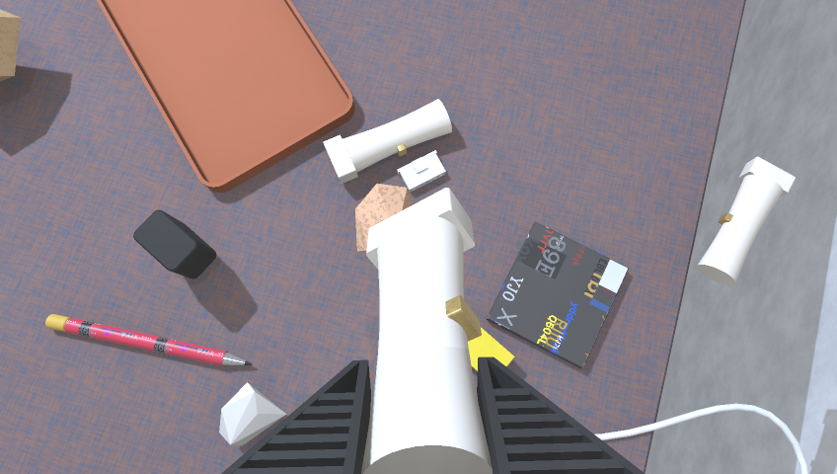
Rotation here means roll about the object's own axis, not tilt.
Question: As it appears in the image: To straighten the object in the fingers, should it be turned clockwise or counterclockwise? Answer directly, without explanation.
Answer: Clockwise
